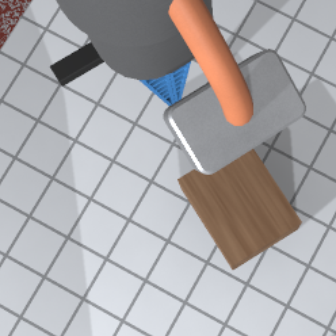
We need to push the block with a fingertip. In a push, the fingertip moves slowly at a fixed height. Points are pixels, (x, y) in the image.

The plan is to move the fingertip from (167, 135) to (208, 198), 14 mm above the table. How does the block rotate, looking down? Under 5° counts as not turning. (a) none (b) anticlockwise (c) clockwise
b
